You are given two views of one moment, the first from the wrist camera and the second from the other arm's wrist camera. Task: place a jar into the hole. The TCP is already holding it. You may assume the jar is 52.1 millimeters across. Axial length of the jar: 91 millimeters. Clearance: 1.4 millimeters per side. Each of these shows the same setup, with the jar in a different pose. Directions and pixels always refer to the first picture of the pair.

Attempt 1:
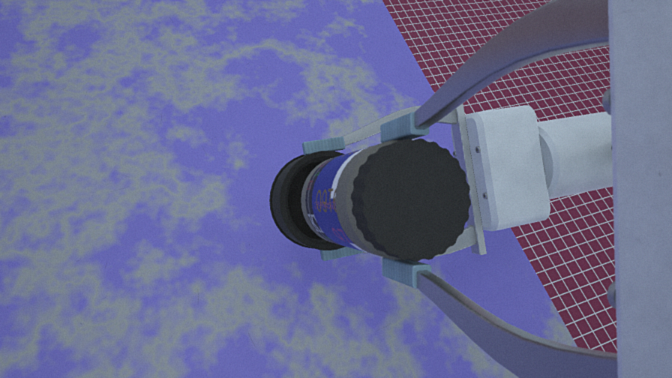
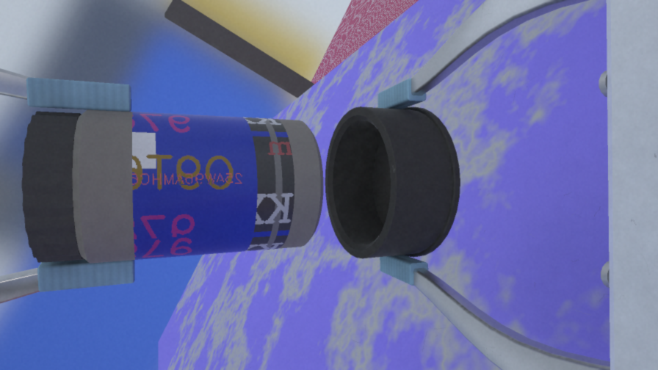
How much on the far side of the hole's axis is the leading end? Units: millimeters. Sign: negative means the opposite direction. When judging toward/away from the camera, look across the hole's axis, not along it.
0.0

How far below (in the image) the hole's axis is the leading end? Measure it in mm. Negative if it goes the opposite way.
0.0
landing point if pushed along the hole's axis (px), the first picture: [329, 200]

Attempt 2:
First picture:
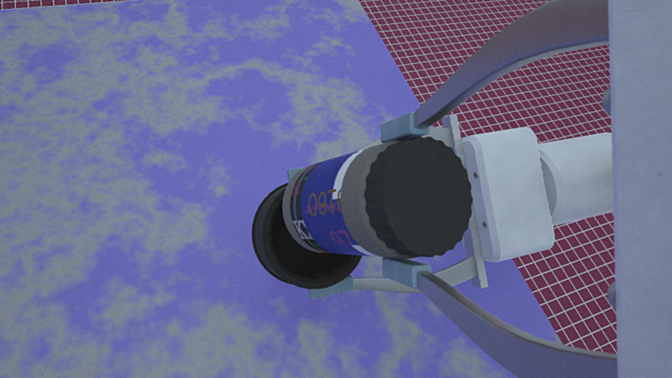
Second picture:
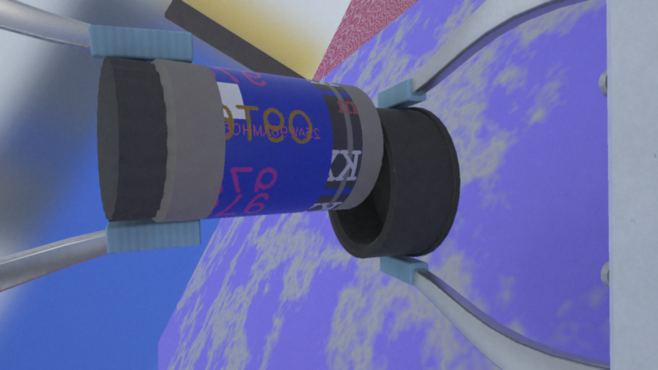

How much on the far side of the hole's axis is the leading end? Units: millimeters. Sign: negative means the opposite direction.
0.8

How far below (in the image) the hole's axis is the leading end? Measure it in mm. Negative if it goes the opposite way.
-15.3
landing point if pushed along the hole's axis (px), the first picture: [318, 208]

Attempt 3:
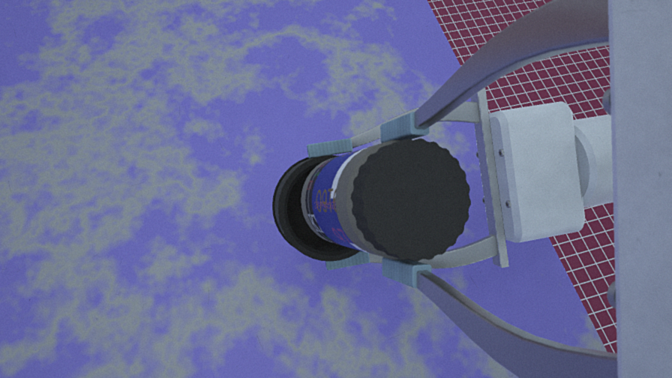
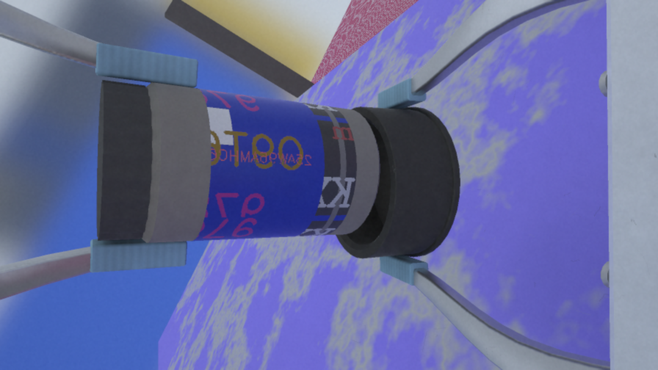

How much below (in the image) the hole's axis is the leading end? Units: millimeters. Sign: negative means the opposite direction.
-5.4

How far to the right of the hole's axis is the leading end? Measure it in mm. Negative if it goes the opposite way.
4.8
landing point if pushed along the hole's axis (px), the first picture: [339, 199]
